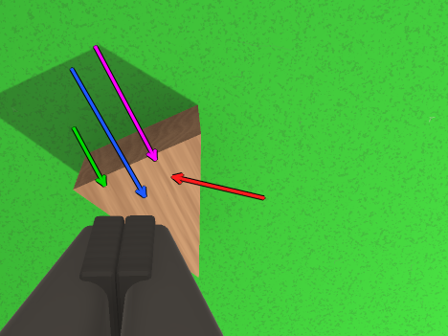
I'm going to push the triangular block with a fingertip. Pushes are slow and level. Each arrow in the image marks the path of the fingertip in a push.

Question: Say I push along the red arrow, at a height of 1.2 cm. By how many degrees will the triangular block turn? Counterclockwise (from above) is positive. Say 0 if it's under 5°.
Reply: 0
